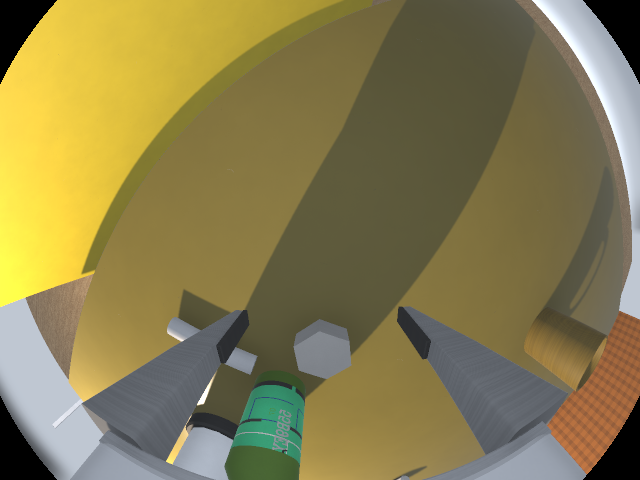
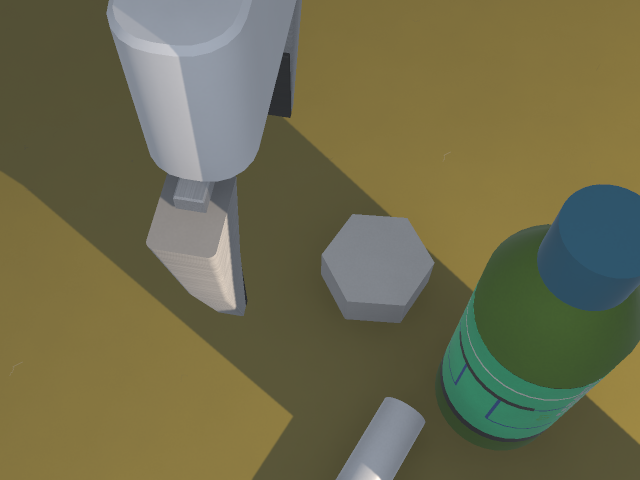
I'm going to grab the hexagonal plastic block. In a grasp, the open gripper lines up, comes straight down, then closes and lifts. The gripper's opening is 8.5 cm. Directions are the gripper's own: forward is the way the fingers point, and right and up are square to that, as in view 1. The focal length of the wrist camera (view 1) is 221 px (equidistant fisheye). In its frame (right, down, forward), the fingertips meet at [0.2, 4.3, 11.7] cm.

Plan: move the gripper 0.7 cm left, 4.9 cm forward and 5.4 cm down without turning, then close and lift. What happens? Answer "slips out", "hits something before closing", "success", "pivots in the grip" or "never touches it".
success
